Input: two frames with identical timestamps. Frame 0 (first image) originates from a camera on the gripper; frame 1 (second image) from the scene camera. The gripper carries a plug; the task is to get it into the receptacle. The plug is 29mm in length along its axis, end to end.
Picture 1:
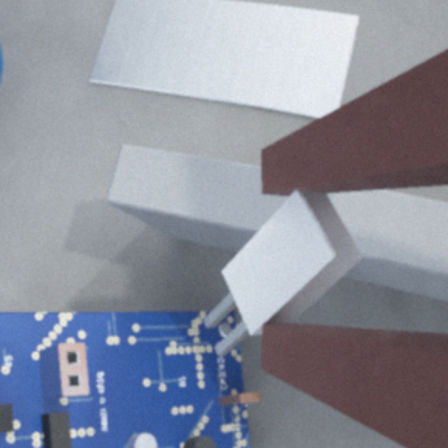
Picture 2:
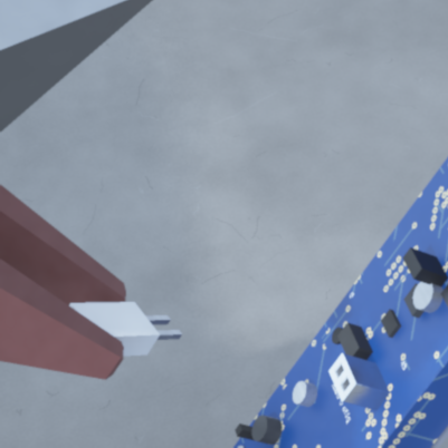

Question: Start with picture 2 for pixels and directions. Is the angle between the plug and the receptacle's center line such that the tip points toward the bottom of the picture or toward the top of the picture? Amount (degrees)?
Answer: 13° up

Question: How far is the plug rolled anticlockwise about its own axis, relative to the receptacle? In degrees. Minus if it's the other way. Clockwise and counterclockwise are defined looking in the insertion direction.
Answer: 2

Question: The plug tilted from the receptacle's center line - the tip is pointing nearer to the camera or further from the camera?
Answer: further
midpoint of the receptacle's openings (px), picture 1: [73, 369]
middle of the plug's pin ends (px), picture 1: [214, 337]
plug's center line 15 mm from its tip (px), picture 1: [269, 283]
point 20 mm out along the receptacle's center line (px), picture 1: [119, 357]
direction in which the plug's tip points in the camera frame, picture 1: [-0.39, 0.59, 0.71]
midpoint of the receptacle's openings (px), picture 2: [342, 377]
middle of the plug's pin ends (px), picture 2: [173, 327]
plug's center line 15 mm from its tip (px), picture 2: [125, 328]
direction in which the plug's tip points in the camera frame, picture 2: [0.58, 0.09, 0.81]
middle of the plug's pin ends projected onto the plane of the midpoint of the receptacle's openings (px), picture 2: [341, 375]
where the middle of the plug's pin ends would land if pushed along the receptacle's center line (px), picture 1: [73, 372]

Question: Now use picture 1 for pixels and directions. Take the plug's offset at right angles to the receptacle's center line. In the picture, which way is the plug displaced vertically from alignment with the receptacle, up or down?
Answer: Down

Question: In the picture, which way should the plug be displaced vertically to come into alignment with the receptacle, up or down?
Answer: Up
